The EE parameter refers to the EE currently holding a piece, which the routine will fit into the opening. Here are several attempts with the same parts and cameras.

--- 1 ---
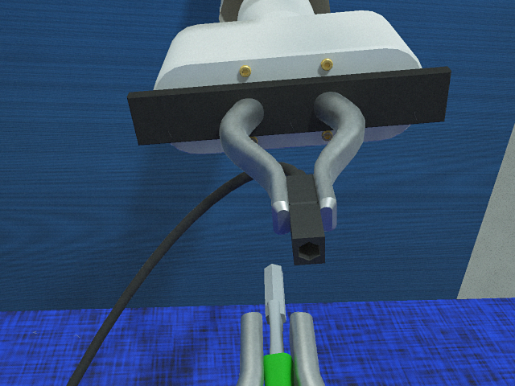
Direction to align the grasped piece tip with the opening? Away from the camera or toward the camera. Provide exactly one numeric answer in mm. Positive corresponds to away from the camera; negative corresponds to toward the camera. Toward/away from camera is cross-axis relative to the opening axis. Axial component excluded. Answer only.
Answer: -4.4

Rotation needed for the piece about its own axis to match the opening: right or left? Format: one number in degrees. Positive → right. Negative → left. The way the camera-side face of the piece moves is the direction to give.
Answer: 7

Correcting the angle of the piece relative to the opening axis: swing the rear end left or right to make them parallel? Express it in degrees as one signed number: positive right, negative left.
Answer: 0

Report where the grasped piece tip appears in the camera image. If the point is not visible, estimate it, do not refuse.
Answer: [273, 270]

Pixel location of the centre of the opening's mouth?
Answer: [309, 251]

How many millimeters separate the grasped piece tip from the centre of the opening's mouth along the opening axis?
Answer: 1.7 mm

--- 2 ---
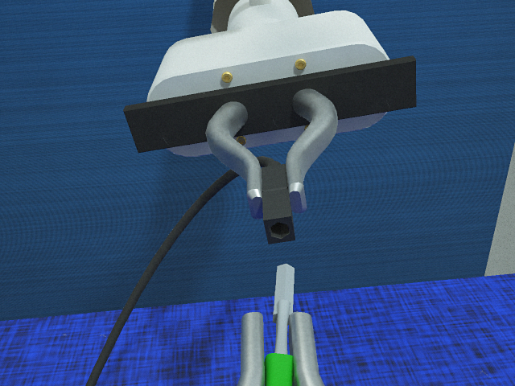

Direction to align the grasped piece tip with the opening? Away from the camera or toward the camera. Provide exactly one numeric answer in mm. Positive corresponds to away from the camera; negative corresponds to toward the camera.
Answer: 1.5

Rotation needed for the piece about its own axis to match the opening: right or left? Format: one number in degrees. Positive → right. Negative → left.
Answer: -14

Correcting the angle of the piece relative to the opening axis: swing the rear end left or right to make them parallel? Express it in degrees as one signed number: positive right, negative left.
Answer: 6

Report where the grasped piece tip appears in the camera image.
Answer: [285, 270]

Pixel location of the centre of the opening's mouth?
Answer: [279, 230]

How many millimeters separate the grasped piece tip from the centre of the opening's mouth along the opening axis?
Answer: 20.3 mm

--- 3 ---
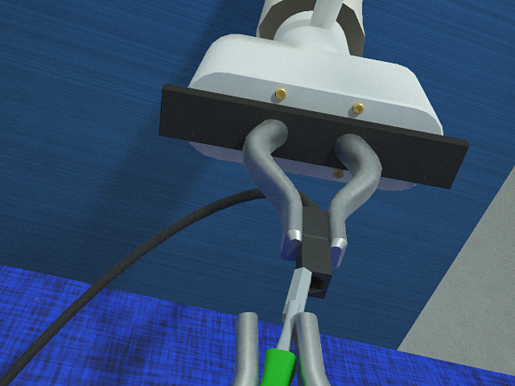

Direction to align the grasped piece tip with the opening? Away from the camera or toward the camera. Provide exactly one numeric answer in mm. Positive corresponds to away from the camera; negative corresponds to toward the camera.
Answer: 6.0

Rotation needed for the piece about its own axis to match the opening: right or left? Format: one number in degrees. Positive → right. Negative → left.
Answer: 9

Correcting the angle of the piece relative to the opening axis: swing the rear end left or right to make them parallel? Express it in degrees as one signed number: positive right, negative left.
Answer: 9

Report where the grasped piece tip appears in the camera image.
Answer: [303, 274]

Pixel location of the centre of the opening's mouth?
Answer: [313, 284]

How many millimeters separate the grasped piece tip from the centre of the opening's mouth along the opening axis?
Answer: 2.2 mm

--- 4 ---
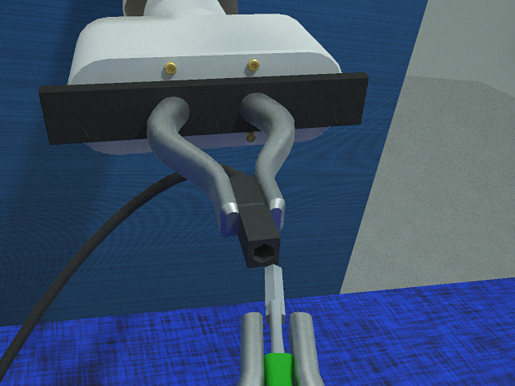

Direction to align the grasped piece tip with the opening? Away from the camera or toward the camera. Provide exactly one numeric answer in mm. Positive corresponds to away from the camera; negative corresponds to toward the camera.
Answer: -7.1

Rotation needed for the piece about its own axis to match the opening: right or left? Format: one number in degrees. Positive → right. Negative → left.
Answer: 2

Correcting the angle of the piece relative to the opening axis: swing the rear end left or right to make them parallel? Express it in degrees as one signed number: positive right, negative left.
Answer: 11

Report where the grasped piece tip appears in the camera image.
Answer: [272, 271]

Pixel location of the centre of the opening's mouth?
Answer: [263, 253]

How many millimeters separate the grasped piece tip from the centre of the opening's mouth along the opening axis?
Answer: 0.6 mm

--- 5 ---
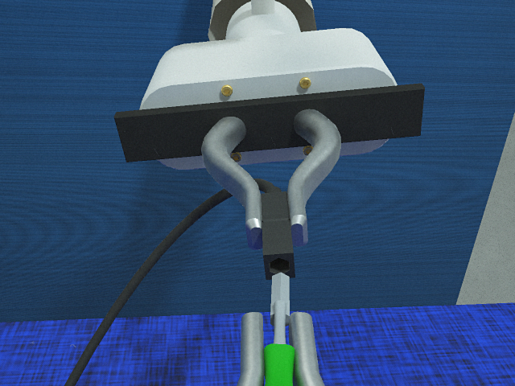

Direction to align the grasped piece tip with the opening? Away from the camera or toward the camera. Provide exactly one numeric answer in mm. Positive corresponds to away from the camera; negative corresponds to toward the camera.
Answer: 0.0

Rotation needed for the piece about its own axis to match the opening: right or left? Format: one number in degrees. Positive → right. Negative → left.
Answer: -6

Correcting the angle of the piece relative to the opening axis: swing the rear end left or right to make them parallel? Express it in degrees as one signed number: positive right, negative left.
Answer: 3

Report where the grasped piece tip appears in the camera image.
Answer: [280, 280]

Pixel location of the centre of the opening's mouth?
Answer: [279, 266]

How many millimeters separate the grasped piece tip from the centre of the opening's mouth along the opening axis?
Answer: 5.7 mm

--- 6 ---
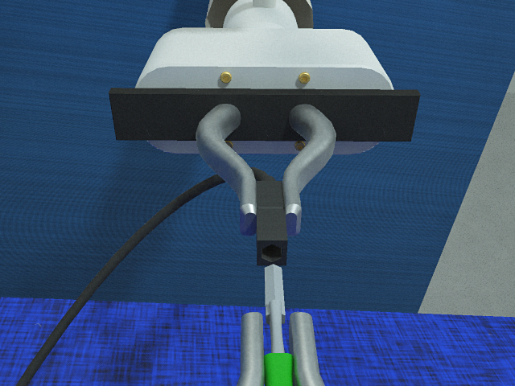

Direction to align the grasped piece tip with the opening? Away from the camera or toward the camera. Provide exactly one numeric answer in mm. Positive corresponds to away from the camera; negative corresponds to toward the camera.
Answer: 0.0

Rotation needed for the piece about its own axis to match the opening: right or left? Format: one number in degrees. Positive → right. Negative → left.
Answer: 0

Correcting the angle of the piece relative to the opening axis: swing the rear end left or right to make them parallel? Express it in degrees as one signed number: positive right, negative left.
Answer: 0

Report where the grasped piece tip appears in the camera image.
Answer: [272, 271]

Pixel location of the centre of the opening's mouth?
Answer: [271, 253]

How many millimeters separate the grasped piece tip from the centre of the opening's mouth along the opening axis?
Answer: 7.7 mm

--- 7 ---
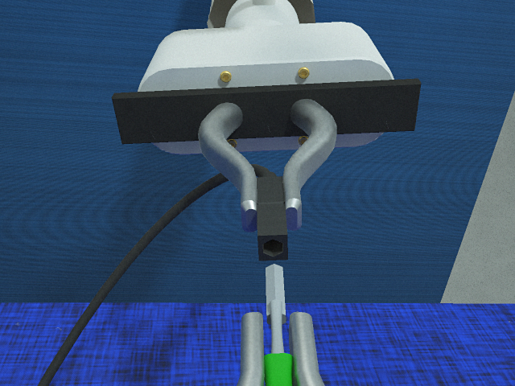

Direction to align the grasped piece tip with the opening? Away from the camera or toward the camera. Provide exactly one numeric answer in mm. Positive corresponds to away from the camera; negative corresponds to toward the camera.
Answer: 0.0

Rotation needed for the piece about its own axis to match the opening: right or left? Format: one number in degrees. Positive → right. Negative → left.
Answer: 0

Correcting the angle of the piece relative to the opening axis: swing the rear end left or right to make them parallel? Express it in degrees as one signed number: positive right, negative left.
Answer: 0

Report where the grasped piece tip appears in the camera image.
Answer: [274, 270]

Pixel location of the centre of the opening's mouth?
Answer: [273, 248]

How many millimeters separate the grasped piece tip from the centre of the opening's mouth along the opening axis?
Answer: 9.9 mm

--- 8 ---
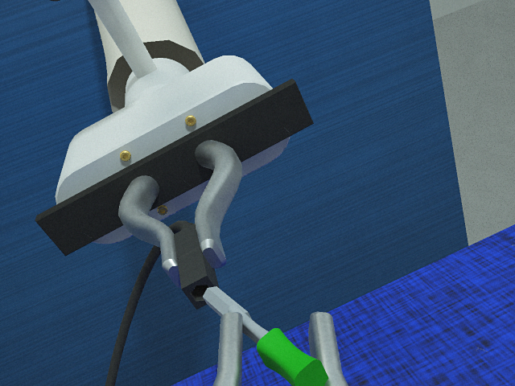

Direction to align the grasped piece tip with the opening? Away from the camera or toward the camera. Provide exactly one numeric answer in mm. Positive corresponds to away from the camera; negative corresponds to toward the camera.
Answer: 8.3

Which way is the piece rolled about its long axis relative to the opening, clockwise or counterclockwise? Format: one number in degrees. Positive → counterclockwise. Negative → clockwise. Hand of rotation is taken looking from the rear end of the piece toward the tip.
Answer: -4

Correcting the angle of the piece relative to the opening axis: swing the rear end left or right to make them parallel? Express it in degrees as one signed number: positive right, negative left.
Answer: -20

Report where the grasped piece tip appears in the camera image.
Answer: [211, 294]

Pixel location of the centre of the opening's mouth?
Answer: [201, 292]

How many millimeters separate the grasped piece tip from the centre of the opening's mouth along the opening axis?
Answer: 12.4 mm
